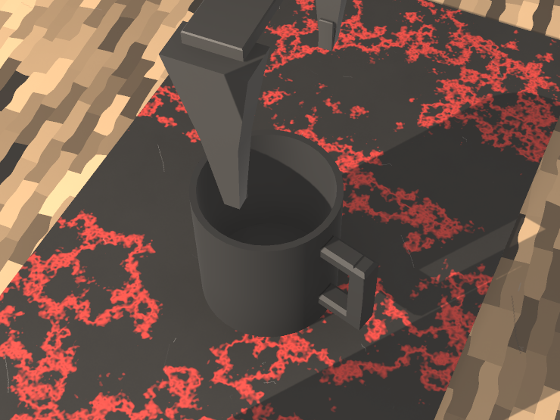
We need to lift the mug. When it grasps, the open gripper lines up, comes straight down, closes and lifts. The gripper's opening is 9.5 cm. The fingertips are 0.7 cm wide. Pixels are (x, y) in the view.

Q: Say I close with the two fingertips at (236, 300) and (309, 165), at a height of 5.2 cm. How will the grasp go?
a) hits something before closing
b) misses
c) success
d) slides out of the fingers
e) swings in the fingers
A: c
